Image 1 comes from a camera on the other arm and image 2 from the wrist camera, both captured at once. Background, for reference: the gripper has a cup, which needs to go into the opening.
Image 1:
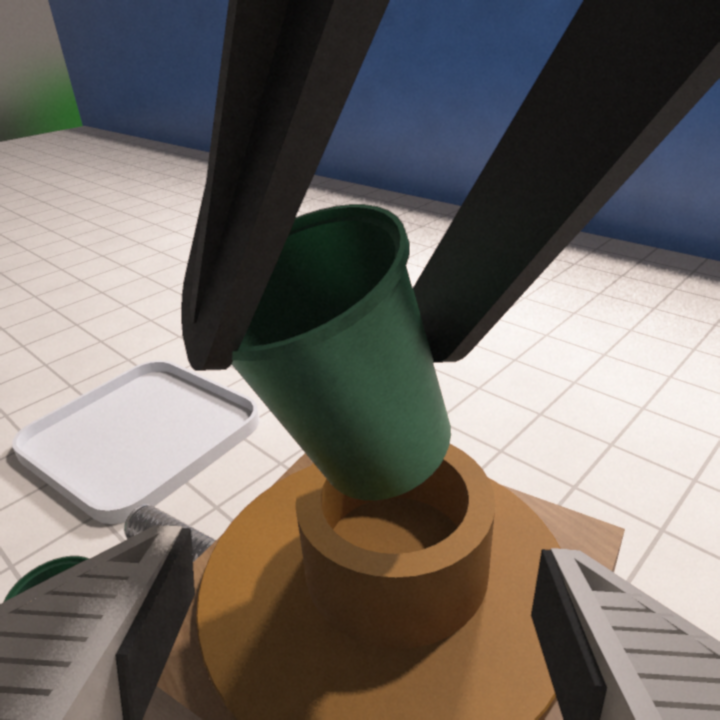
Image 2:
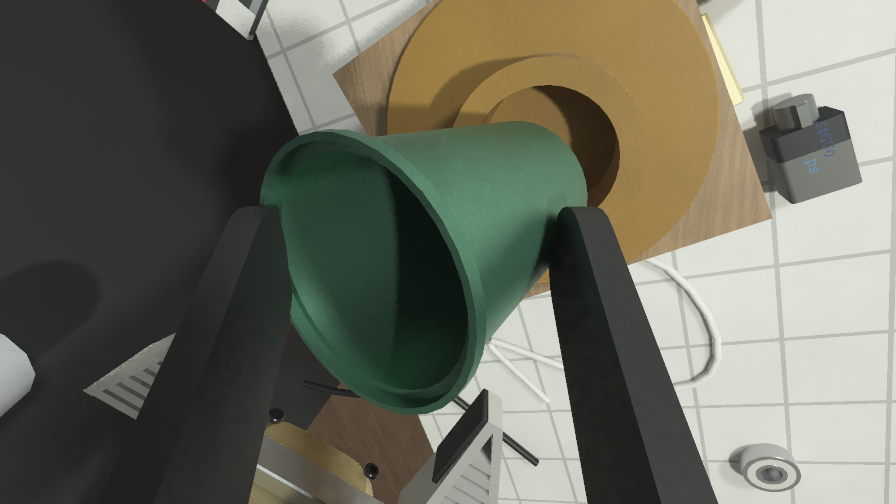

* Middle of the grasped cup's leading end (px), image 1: (384, 441)
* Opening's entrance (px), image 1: (394, 494)
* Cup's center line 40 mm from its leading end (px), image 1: (311, 300)
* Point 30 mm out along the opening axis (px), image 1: (390, 389)
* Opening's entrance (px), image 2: (541, 162)
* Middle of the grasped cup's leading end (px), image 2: (517, 193)
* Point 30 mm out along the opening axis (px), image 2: (526, 202)
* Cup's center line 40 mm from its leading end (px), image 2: (385, 265)
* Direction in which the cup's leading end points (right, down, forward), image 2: [0.60, -0.35, 0.72]
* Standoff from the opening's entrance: 18.8 mm
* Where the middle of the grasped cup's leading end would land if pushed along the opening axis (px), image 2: (528, 169)
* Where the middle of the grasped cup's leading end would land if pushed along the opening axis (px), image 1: (387, 504)
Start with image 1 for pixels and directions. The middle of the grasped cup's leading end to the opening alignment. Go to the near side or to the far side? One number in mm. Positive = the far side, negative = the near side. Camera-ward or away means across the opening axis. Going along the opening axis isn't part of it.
3.3
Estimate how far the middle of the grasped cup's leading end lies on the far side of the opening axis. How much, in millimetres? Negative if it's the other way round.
-3.3
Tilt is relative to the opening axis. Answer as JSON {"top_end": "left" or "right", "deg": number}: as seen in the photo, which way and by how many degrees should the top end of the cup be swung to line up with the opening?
{"top_end": "right", "deg": 17}
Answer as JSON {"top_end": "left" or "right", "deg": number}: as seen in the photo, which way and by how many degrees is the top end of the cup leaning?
{"top_end": "left", "deg": 17}
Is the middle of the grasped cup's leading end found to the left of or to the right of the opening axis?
Left
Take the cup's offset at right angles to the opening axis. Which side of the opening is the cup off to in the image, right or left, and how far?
Left, 1.7 mm
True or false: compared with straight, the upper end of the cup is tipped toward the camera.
True
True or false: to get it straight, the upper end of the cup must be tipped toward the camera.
False
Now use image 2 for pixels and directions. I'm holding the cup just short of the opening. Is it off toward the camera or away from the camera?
It's off away from the camera.
